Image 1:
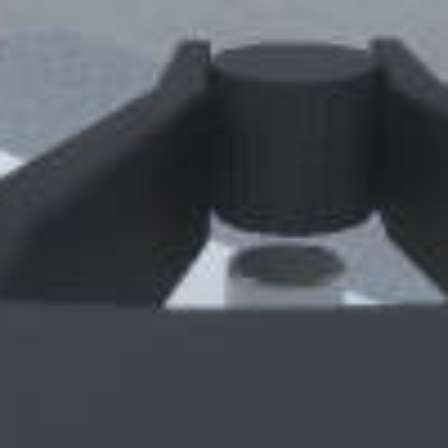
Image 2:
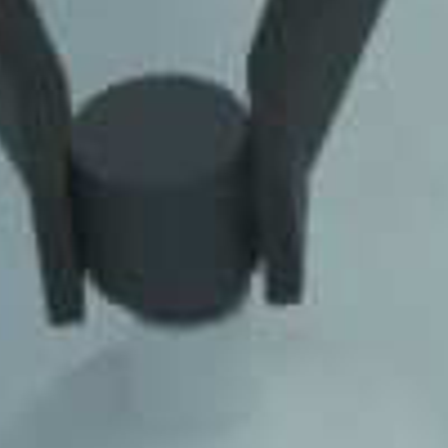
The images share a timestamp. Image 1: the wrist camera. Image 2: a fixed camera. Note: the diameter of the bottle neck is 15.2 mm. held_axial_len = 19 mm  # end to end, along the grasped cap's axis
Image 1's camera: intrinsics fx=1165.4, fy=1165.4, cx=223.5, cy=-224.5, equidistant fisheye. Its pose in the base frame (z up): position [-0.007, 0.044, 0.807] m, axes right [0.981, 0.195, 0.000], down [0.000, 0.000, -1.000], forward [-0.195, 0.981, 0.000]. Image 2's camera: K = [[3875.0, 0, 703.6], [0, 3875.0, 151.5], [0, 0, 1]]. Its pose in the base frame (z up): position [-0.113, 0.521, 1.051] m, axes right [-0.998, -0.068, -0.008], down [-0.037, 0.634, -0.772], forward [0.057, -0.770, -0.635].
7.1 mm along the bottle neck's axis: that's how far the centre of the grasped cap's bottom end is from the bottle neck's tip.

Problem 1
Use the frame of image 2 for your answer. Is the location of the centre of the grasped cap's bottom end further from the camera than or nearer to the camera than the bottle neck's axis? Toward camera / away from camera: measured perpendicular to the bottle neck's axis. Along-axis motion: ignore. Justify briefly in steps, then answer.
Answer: Image 2: leading end at (174, 256), bottle neck at (187, 288)
Image 1: leading end at (292, 206), bottle neck at (285, 264)
Let g be the gap along the axis, d the offset away from image 2's camera, and s the offset to the right in image 2
s ≈ -1.0 mm
In image 2 it looks 3.9 mm out along the axis: 0.76 g + 0.66 d = 3.9
In image 1 it looks 7.4 mm out along the axis: 0.91 g - 0.4 d - 0.05 s = 7.4
Solving: g = 7.1 mm, d = -2.3 mm
Final answer: Nearer

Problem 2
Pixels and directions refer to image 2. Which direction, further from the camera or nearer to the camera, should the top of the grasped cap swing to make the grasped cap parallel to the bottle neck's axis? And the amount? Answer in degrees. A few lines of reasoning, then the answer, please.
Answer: If it were straight, the grasped cap would be seen about 50° from end-on
It's seen about 50° from end-on
Its top leans 50 - 50 = 0°
Final answer: 0°
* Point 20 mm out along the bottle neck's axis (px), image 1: (287, 115)
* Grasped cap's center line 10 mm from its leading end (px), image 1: (293, 132)
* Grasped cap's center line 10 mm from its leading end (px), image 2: (166, 191)
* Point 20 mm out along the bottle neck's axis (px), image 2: (171, 158)
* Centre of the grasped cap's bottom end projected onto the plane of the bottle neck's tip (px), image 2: (179, 302)
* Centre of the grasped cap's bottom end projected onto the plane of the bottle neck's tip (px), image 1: (291, 257)
